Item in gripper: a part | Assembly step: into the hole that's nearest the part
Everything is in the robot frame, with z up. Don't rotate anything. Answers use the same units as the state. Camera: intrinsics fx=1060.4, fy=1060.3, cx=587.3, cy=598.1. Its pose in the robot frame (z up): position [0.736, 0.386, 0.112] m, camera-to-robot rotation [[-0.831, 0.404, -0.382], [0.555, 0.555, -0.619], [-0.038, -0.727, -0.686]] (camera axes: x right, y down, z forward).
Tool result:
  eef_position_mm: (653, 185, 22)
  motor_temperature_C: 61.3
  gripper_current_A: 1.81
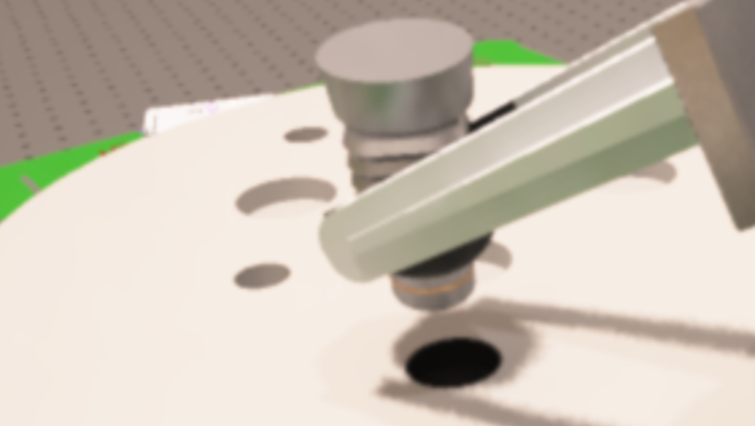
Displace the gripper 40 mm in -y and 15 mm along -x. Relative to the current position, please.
(-15, -40, 0)
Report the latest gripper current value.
1.81 A
